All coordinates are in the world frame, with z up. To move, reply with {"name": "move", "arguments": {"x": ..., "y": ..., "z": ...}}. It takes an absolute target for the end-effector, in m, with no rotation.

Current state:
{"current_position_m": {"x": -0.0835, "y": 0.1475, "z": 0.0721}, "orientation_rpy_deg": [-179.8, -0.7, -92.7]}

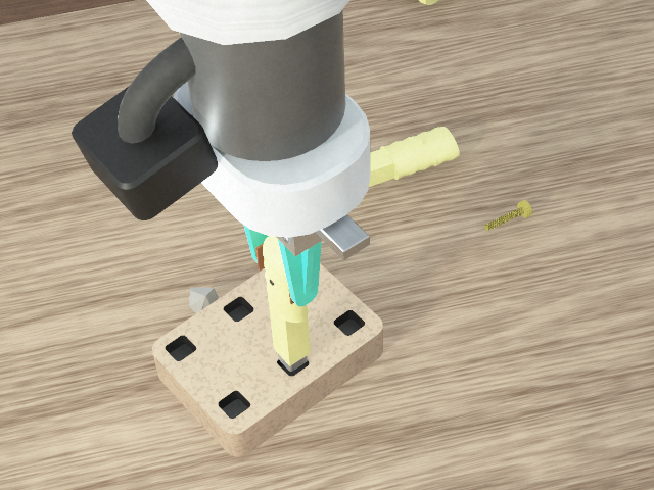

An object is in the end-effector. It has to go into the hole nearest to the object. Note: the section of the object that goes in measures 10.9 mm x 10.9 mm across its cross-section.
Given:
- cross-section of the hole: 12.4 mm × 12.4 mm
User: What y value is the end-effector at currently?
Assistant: 0.1475
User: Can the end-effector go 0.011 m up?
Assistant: {"name": "move", "arguments": {"x": -0.0835, "y": 0.1475, "z": 0.0831}}
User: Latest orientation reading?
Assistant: [-179.8, -0.7, -92.7]
